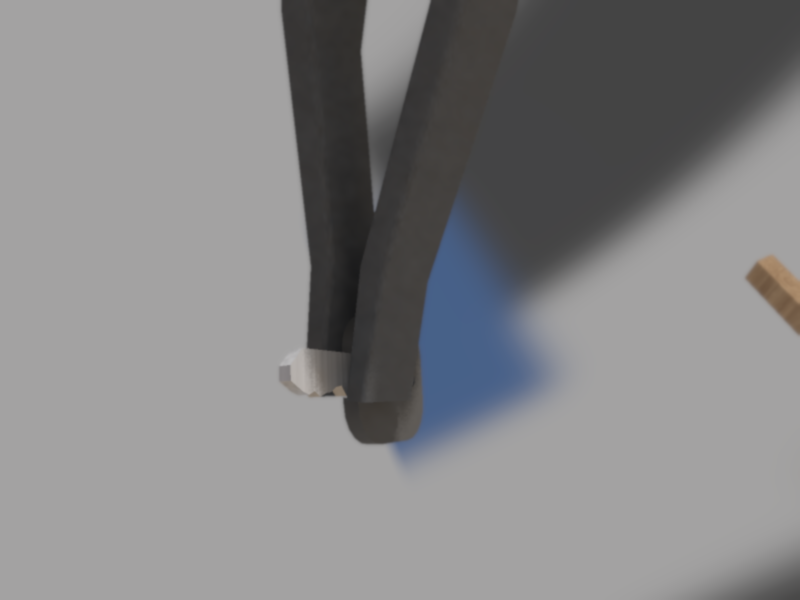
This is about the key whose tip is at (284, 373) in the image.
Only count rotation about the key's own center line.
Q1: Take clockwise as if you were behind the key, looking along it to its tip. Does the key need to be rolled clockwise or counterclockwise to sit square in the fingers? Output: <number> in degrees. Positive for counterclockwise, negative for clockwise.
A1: 9

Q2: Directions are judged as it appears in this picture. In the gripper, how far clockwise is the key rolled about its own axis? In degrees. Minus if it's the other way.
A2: -9
